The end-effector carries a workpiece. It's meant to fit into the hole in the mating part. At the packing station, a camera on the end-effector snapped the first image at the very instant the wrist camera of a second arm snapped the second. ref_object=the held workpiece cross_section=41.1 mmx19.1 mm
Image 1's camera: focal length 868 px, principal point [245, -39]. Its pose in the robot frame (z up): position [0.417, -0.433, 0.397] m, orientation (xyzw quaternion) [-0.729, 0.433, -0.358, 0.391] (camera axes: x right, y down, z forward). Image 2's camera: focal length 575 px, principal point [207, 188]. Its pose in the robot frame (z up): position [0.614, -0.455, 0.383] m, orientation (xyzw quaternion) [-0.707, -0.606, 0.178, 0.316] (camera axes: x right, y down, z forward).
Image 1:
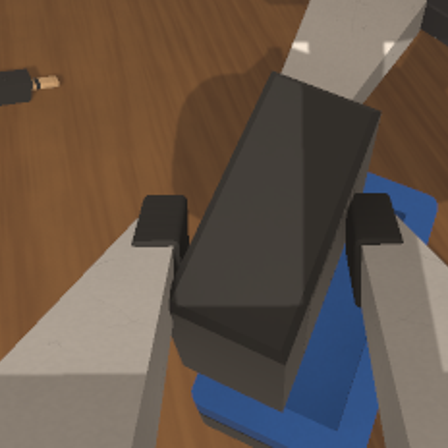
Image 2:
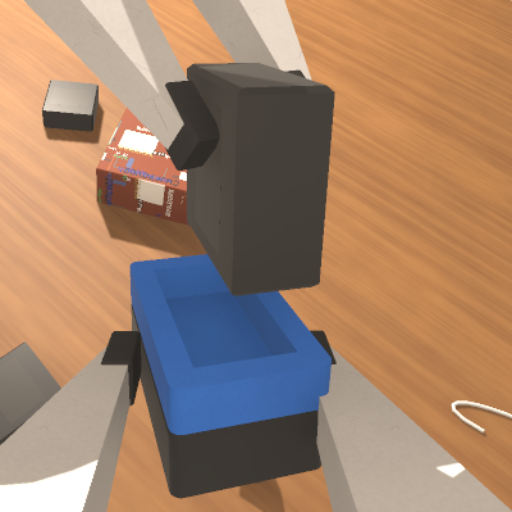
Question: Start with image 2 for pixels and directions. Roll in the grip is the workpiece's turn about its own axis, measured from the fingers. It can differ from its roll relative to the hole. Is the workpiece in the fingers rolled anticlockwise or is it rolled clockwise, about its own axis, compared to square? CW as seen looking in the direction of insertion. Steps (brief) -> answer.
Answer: Across its leading end, its midline runs from [211, 256] to [278, 249]
Square in the fingers, that would run from [217, 262] to [270, 244]
So it's rolled about 24° clockwise
So: Clockwise
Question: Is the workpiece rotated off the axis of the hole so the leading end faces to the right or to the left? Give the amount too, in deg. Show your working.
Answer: Leading end at [245, 252]
30 mm back along its center line: [249, 128]
If it were straight, that would be at [249, 128]
The difference has a component of 0.2 px to the left
At about 4.53 px/mm, that's 0.2 / 4.53 = 0.0 mm
Its back end leans asin(0.0 / 30) = 0° that way
So: 0°
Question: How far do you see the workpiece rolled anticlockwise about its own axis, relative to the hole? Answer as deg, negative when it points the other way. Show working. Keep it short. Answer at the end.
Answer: Across its leading end, its midline runs from [211, 256] to [278, 249]
Matched to the hole, that would run from [211, 256] to [277, 249]
So it's rolled about 1° clockwise
So: -1
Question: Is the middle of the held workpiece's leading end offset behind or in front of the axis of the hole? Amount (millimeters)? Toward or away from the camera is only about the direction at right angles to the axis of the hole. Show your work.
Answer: Image 2: leading end at [245, 252], hole at [216, 305]
Image 1: leading end at [276, 280], hole at [321, 293]
Let g be the gap along the axis, d the offset away from image 2's camera, and s the offset to the right in image 2
s ≈ 6.5 mm
In image 2 it looks 12.3 mm out along the axis: 0.87 g + 0.5 d - 0.01 s = 12.3
In image 1 it looks 0.5 mm out along the axis: 0.26 g - 0.85 d + 0.46 s = 0.5
Solving: g = 10.7 mm, d = 6.2 mm
So: Behind, 6.2 mm
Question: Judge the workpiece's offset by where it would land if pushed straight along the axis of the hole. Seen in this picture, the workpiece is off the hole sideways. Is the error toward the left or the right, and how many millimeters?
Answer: Toward the right, 6.5 mm
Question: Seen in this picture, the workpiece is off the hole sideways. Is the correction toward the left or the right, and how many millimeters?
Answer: Toward the left, 6.5 mm
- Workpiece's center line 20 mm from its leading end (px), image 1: [277, 247]
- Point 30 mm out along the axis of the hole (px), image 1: [329, 245]
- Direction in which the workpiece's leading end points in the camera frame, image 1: [0.02, 0.58, 0.81]
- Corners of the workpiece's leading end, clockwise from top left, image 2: [192, 225], [252, 220], [311, 287], [235, 296]
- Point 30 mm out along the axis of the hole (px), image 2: [218, 183]
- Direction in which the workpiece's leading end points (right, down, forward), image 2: [-0.01, 0.95, 0.32]
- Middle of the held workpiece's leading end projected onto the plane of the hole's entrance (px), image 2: [243, 293]
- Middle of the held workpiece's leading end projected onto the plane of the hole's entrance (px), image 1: [276, 295]
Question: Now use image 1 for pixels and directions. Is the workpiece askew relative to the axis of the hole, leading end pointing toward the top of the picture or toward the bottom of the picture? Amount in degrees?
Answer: 0°
